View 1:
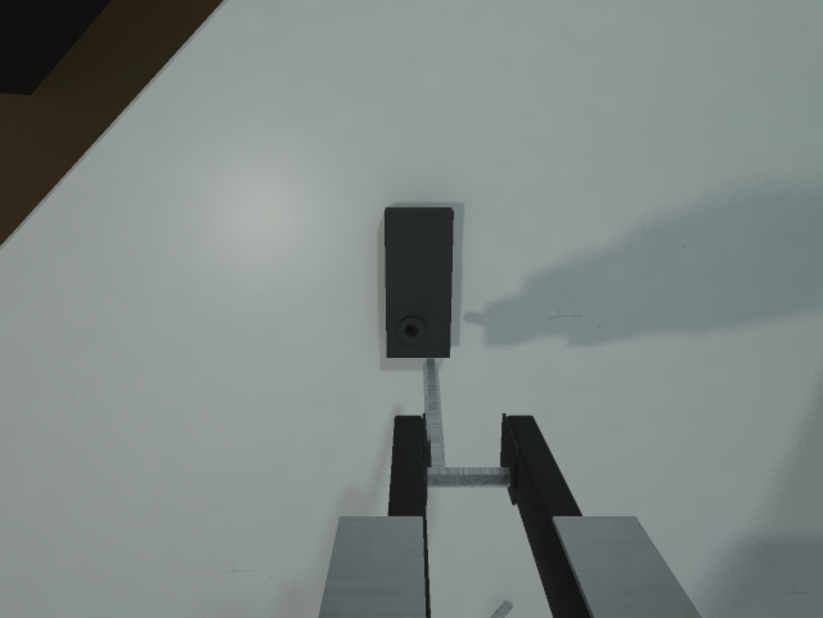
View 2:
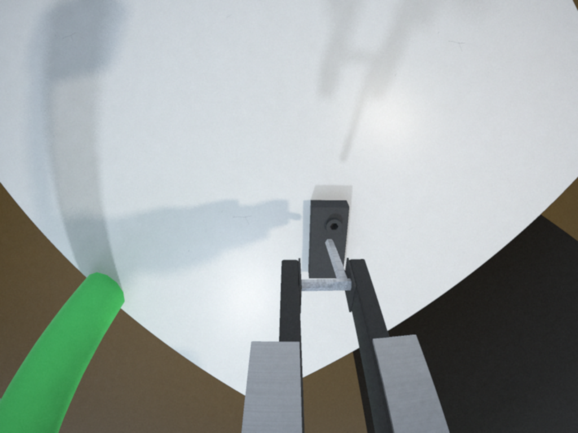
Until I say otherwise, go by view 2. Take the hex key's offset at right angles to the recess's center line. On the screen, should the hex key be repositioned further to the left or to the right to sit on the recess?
It should be repositioned further to the right.
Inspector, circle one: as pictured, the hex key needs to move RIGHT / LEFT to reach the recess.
Right
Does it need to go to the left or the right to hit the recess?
right
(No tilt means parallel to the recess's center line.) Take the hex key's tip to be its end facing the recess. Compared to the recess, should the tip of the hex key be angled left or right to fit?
Right.
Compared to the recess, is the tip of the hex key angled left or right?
Left.
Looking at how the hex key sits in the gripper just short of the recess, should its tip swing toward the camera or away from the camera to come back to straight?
Its tip should swing 8.4° toward the camera.
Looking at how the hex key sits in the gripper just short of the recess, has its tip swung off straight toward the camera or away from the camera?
Its tip has swung 8.4° away from the camera.
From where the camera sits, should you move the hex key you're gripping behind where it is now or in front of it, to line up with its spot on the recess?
Behind
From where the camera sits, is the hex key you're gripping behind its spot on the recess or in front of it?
In front
